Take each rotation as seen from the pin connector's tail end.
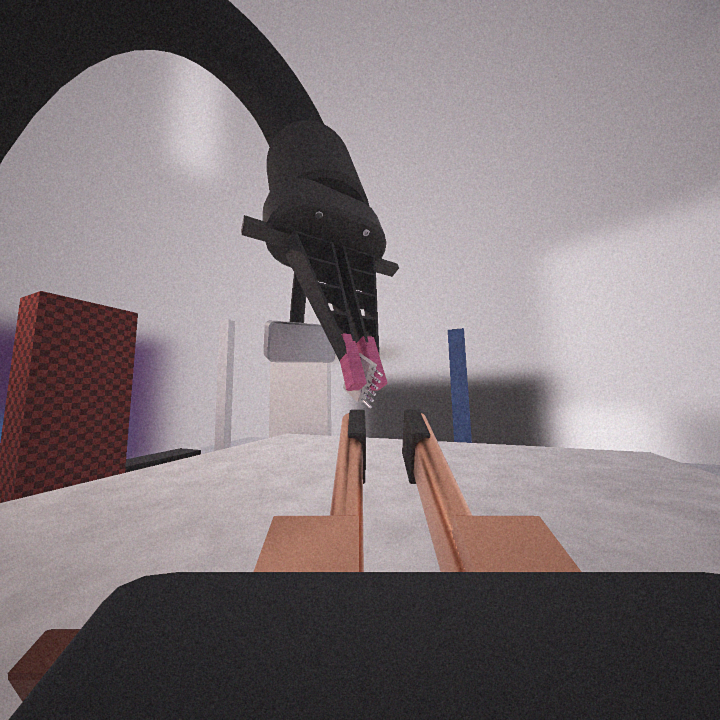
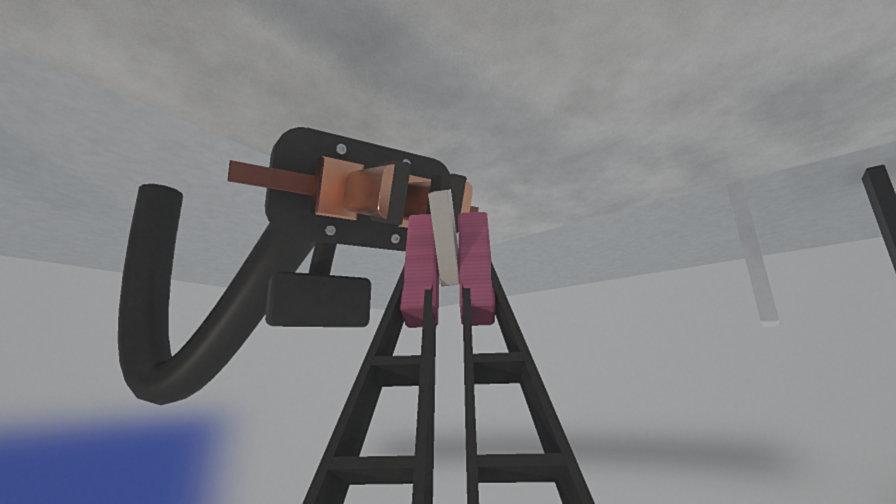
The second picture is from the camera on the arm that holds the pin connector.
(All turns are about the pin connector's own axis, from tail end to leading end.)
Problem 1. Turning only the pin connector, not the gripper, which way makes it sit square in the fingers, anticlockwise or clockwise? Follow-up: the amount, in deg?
Clockwise, 4.5 degrees
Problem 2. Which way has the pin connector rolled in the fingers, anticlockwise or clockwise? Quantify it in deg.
Anticlockwise, 4.5 degrees
